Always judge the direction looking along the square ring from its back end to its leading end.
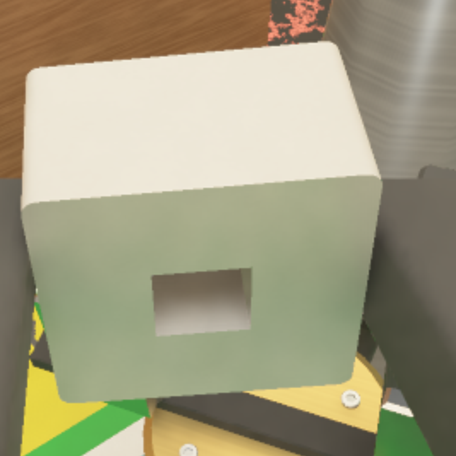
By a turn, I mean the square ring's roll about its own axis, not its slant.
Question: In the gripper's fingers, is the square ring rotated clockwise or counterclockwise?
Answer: counterclockwise

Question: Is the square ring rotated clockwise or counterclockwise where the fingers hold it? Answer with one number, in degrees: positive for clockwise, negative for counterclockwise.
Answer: -6
